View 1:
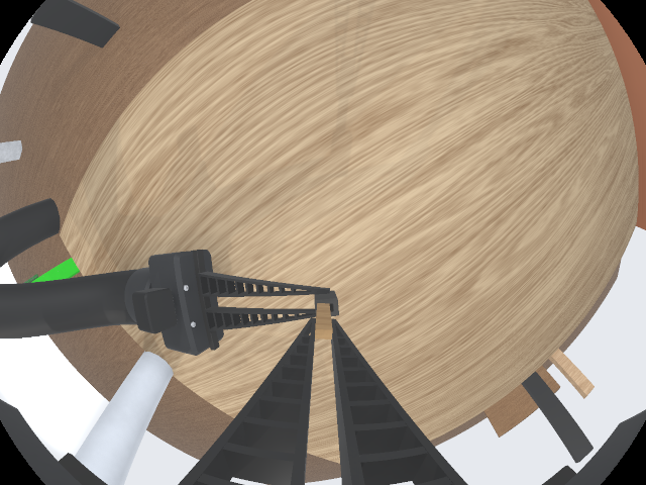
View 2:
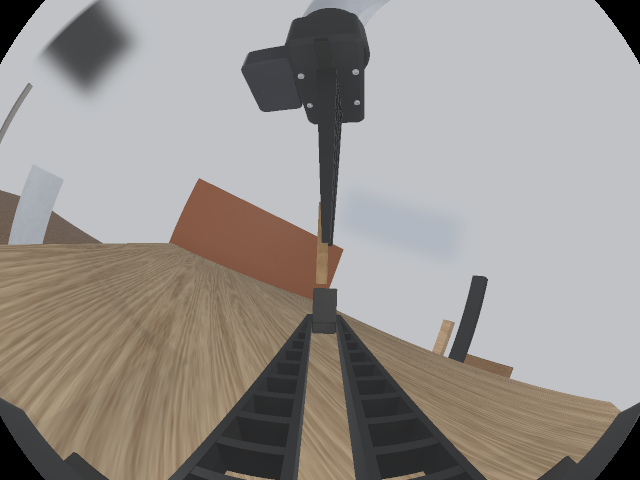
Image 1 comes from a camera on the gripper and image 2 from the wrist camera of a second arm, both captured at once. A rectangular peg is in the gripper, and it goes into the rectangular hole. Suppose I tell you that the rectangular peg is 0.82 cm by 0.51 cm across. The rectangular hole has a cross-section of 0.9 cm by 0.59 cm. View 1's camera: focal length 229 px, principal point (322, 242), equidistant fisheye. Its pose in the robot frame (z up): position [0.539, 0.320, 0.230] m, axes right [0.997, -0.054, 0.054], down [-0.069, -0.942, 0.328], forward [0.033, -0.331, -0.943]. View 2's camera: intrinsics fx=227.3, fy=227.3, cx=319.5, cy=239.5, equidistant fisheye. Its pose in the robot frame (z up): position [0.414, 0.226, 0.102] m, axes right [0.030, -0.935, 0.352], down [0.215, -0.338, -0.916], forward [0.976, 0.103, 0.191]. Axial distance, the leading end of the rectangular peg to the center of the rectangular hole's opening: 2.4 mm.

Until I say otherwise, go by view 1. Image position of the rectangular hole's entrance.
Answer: (326, 308)

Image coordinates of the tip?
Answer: (323, 306)

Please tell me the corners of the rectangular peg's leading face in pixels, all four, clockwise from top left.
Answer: (317, 302), (329, 303), (329, 310), (316, 310)

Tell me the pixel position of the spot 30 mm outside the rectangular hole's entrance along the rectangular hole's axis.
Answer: (329, 323)

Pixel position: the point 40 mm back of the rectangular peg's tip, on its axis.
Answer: (323, 329)

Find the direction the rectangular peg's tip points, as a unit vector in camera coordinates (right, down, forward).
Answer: [0.00, -0.01, 1.00]

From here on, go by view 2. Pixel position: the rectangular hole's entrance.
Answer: (325, 288)

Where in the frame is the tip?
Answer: (321, 283)

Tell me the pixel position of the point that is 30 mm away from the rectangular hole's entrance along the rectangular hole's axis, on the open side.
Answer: (326, 236)

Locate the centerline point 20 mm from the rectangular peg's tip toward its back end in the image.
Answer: (322, 248)

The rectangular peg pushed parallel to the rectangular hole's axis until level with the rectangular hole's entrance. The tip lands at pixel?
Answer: (321, 288)

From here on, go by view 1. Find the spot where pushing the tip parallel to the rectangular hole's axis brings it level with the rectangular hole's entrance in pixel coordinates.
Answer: (323, 305)

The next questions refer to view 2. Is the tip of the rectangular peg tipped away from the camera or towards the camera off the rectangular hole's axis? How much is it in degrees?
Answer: Away, 2°

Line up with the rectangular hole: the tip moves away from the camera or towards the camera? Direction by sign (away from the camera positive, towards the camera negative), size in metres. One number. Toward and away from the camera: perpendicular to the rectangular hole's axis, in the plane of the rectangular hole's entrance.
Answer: 0.0025

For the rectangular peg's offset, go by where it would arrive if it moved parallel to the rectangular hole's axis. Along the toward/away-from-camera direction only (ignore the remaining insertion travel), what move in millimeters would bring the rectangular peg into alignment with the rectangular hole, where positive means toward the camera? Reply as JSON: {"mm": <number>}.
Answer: {"mm": -2.5}

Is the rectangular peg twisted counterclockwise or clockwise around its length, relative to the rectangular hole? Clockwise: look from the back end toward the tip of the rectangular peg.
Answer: Clockwise

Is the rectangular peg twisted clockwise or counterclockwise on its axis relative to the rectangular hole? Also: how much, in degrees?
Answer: Clockwise, 9°

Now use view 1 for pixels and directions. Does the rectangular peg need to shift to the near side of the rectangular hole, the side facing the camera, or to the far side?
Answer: far

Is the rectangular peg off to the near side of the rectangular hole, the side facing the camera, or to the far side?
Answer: near
